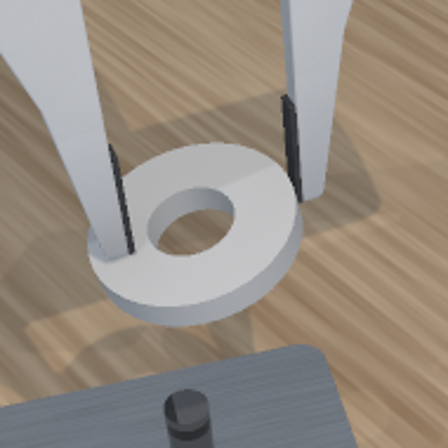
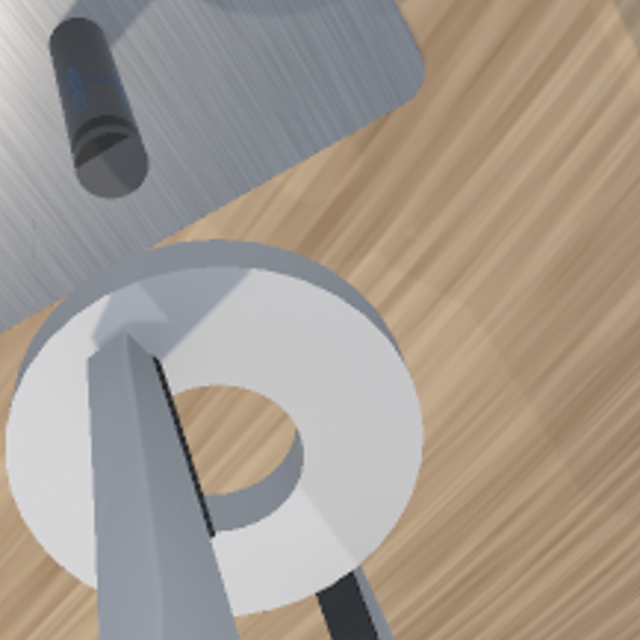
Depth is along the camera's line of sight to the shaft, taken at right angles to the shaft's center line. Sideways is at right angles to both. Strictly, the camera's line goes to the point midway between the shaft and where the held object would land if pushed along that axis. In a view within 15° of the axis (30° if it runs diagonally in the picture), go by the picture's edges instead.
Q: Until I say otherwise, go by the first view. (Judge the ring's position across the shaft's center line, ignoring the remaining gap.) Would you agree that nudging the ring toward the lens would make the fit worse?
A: No
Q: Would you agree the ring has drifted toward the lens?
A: No
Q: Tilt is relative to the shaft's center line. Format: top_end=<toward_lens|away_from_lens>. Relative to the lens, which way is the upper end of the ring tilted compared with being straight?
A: top_end=toward_lens
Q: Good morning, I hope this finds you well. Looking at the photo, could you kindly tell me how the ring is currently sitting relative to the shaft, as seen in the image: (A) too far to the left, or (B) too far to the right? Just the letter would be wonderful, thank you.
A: B
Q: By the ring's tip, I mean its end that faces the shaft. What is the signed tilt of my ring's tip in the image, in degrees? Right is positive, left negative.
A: 11°
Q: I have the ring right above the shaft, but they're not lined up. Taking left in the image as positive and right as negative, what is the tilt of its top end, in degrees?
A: 11°
